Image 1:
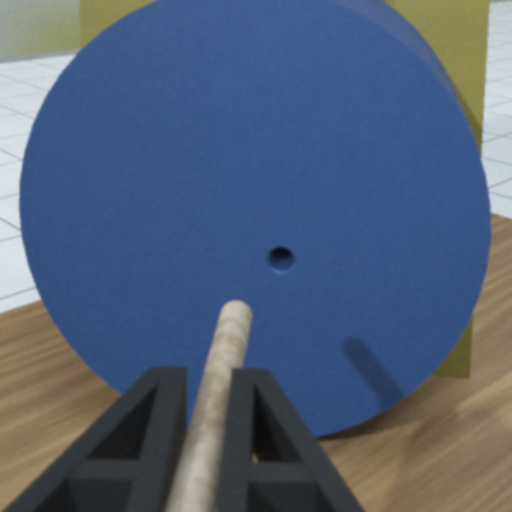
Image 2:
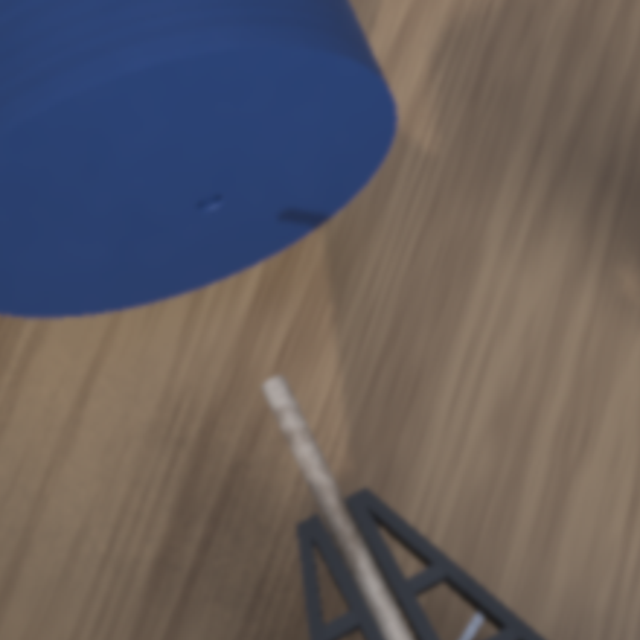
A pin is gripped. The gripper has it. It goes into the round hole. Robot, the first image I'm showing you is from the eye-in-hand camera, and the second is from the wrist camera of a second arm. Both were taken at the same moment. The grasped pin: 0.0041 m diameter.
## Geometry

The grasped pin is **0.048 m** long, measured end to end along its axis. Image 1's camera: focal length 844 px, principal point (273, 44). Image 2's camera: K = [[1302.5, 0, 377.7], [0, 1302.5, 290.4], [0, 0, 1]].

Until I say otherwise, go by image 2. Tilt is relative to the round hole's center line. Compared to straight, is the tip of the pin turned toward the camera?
No

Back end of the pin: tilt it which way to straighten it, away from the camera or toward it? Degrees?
Away from the camera, 3°

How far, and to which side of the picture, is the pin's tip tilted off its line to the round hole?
4° to the left

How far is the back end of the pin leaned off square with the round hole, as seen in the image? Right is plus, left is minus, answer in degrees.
4°

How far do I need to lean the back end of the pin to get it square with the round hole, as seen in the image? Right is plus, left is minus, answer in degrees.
-4°

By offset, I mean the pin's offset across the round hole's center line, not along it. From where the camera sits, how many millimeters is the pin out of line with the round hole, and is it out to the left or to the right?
1.0 mm, to the left

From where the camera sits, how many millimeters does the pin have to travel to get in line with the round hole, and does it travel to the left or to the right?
1.0 mm, to the right

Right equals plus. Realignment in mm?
1.0 mm

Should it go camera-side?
No.

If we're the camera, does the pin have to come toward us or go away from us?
away from us
